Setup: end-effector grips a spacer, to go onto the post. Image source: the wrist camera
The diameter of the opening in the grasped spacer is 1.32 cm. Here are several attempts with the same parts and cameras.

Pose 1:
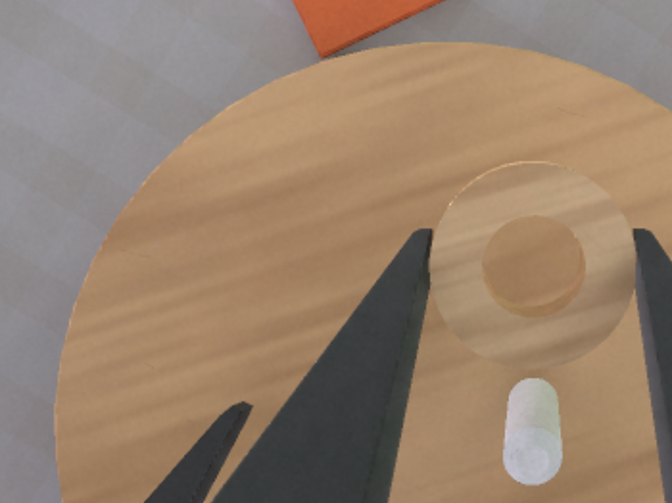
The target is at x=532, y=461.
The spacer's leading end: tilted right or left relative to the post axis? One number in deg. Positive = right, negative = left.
-3

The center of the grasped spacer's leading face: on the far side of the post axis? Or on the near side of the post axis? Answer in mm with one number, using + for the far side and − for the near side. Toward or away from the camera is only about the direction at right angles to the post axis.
-28.9

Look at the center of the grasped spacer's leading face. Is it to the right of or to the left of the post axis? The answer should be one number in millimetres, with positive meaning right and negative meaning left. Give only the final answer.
-0.7

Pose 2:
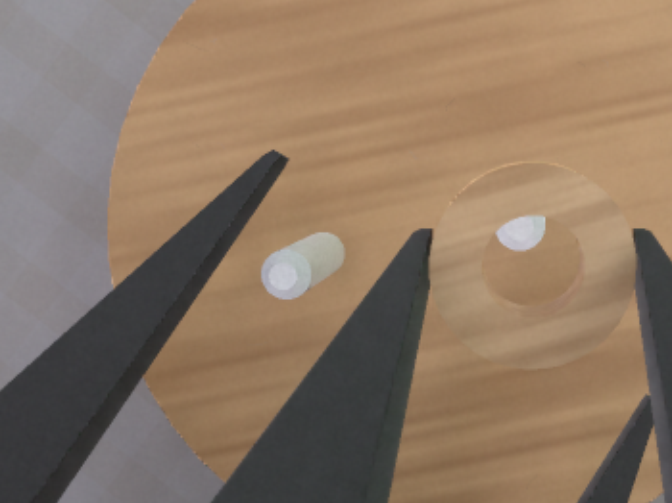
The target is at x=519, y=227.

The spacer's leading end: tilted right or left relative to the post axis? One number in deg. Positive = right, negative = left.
-3

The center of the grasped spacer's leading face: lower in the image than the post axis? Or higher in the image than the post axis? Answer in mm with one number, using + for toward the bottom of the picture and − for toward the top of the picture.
1.2

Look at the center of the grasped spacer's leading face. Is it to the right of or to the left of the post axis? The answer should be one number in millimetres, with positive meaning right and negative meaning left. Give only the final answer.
2.5

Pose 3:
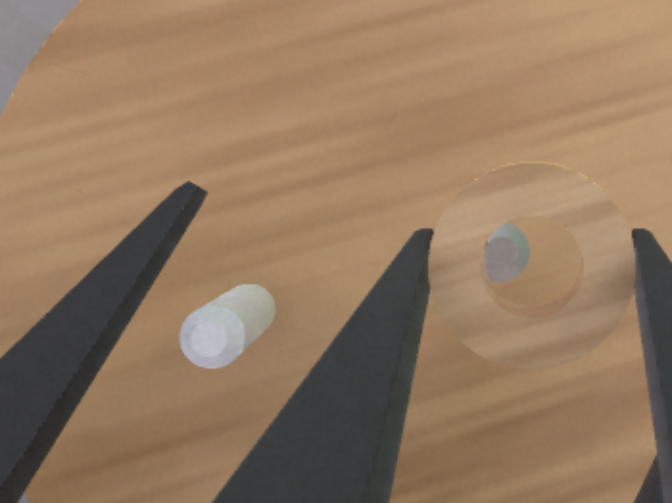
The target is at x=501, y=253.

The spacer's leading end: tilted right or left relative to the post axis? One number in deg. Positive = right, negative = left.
8

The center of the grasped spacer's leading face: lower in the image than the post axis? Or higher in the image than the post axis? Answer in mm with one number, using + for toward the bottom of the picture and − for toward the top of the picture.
0.5

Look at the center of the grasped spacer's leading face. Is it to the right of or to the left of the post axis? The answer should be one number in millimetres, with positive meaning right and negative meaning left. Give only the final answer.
4.1

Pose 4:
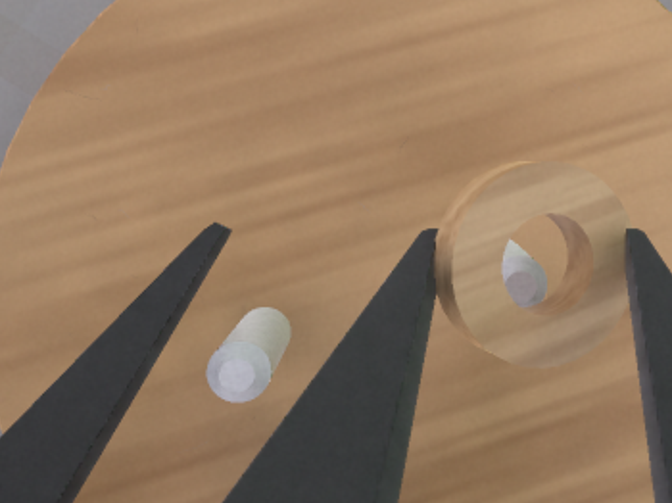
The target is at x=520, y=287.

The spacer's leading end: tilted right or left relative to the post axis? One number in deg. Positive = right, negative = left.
-17

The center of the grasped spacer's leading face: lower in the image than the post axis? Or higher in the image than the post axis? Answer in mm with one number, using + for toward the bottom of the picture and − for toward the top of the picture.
-4.9

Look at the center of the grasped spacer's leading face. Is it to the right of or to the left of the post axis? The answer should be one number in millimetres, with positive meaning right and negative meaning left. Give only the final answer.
-0.2

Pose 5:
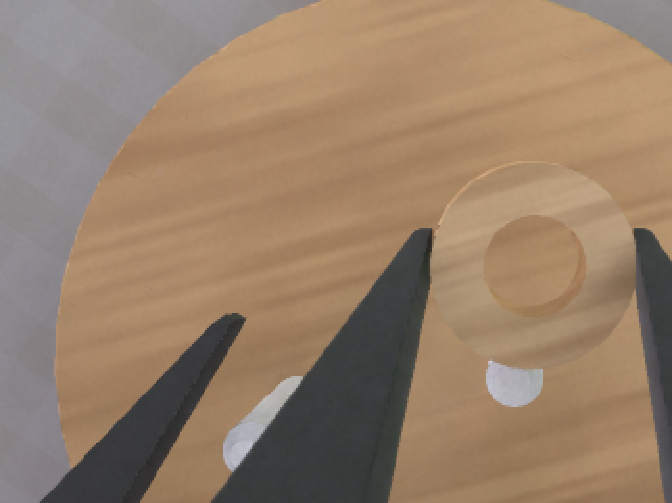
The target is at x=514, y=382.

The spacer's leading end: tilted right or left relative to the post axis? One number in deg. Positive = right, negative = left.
-6

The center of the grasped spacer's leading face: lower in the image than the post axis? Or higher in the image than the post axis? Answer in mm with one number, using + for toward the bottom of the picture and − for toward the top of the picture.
-18.8

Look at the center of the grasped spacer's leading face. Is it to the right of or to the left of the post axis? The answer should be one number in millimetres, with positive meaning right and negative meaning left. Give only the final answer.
2.5

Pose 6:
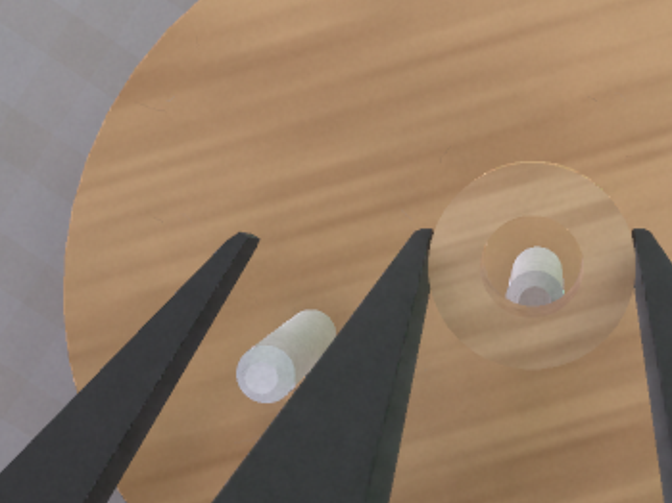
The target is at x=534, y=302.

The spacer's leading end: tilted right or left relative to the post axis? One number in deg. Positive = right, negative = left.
0

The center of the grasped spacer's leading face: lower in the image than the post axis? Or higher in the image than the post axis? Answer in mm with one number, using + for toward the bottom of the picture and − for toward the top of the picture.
-6.9

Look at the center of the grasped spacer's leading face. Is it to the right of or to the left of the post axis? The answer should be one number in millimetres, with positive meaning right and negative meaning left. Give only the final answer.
-0.2

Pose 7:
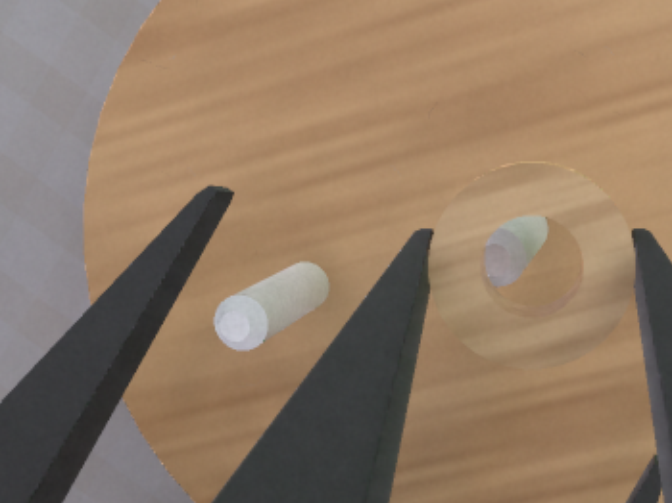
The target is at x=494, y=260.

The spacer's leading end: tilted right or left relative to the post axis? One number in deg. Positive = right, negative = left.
-7

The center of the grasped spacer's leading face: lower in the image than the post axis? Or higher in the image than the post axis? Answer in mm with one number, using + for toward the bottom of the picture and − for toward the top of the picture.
-0.9

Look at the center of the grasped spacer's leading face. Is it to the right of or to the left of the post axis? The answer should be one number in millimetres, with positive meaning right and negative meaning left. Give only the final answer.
5.9

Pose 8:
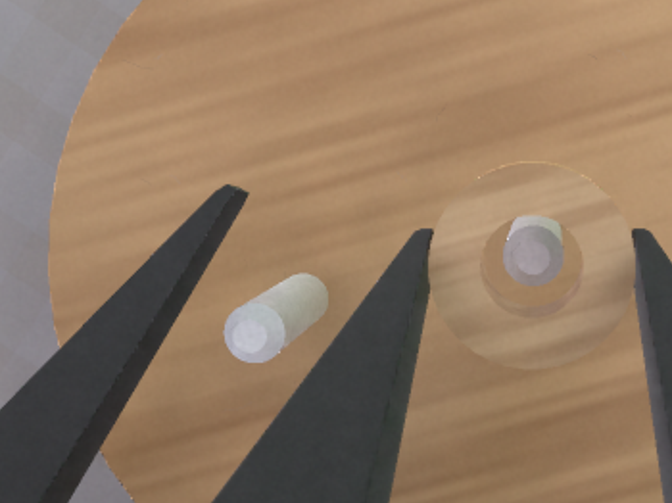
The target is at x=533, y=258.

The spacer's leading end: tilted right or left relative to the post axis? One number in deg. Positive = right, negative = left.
0

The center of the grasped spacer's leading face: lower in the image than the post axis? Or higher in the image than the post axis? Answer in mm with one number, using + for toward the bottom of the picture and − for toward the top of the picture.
0.0

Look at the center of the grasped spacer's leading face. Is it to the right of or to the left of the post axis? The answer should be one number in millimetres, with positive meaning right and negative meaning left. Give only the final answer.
0.0
